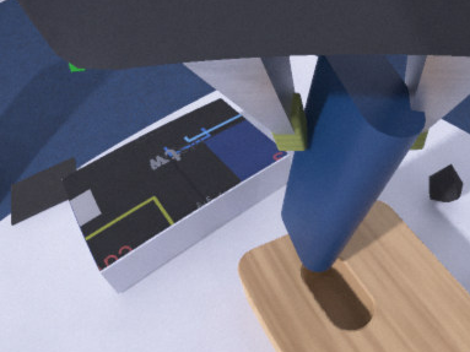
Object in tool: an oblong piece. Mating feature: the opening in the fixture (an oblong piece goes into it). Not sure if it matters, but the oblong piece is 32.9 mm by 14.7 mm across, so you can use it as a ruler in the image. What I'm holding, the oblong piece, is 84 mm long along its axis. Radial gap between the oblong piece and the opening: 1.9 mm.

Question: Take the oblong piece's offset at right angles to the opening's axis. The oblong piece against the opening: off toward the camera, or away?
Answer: away
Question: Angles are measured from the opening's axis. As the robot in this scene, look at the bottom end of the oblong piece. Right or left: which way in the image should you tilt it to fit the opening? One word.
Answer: right
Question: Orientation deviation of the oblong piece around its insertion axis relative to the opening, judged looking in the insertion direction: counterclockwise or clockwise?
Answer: clockwise
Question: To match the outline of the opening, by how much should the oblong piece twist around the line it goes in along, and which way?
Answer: Anticlockwise, 4°.
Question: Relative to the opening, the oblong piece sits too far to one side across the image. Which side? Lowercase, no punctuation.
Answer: left
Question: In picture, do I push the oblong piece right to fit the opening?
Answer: Yes
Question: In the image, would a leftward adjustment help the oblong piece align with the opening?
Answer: No
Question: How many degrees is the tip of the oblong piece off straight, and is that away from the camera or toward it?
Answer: 10°, away from the camera
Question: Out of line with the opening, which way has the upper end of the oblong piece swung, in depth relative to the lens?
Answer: Toward the lens
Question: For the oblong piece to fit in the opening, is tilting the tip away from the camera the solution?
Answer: No
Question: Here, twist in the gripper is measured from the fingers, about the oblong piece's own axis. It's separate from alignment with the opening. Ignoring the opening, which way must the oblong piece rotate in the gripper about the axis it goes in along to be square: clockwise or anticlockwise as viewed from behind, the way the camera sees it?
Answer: clockwise
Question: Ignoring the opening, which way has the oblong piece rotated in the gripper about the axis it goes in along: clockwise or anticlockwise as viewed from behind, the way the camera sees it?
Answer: anticlockwise
